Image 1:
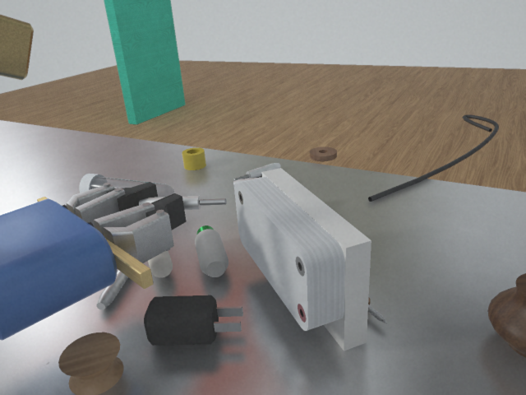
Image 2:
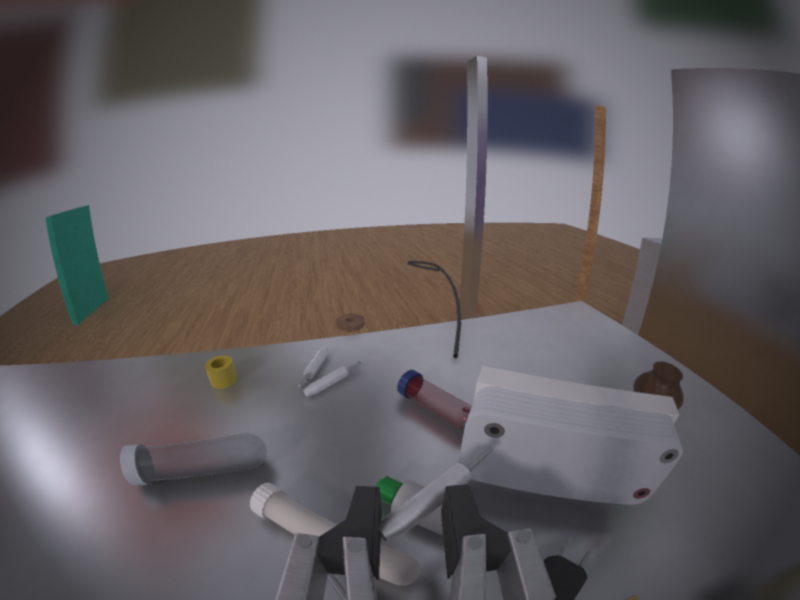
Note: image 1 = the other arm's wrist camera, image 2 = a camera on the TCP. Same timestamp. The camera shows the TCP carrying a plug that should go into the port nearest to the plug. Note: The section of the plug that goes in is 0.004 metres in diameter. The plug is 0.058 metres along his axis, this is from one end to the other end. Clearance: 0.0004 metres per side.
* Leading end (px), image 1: [226, 201]
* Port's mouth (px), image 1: [240, 197]
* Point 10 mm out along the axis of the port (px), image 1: [226, 201]
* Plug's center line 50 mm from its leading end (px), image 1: [152, 204]
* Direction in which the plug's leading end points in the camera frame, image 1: [1.00, -0.04, -0.09]
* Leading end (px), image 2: [490, 447]
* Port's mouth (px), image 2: [494, 430]
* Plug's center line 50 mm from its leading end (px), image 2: [399, 521]
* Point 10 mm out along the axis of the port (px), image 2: [490, 446]
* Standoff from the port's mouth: 10.2 mm
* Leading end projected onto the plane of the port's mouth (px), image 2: [494, 431]
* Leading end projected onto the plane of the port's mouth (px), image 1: [240, 198]
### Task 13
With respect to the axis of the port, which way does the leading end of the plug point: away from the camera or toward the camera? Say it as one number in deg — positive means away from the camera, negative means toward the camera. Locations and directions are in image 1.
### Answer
-24
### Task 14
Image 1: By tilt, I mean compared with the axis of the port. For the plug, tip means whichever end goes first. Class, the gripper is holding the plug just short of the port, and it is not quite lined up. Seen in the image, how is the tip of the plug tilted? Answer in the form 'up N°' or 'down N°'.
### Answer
down 11°
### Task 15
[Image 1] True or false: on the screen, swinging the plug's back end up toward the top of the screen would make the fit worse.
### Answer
True
